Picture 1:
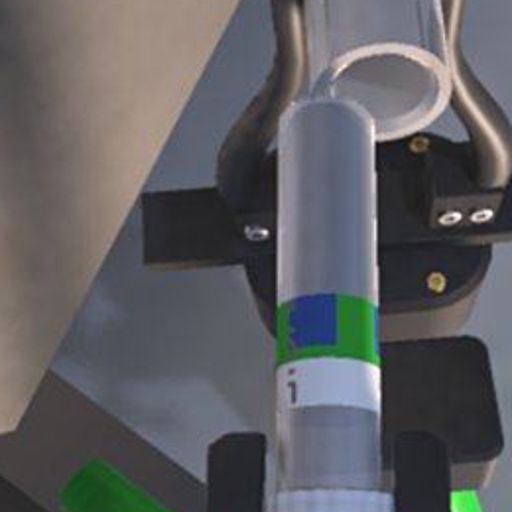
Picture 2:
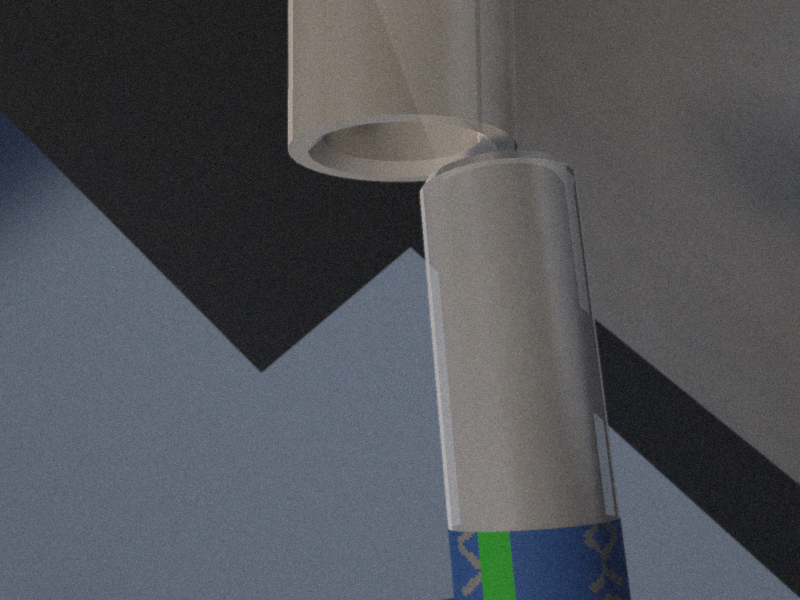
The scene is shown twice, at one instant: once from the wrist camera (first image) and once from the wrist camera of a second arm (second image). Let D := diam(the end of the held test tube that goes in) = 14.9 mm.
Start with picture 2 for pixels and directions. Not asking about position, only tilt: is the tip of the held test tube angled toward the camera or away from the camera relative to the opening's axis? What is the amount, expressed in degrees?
Away, 5.3°

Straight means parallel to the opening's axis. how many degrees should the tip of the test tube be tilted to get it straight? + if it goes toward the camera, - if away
+5.3°

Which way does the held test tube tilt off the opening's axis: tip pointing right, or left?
Left
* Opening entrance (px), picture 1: [381, 96]
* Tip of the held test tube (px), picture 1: [326, 119]
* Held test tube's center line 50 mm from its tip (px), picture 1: [328, 428]
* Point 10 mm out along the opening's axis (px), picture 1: [387, 149]
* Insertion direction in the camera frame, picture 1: [-0.08, -0.94, 0.32]
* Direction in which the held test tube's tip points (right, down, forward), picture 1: [-0.01, -0.97, 0.23]
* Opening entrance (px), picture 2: [402, 152]
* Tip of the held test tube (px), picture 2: [496, 177]
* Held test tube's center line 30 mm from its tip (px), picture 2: [530, 497]
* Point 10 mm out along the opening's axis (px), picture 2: [403, 253]
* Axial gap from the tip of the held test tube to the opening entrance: 3 mm
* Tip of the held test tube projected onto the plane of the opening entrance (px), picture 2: [495, 148]
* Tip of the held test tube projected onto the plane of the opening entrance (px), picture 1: [325, 104]

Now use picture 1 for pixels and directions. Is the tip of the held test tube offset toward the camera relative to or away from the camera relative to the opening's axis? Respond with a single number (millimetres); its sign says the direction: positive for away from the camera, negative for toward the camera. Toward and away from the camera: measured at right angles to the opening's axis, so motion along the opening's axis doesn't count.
1
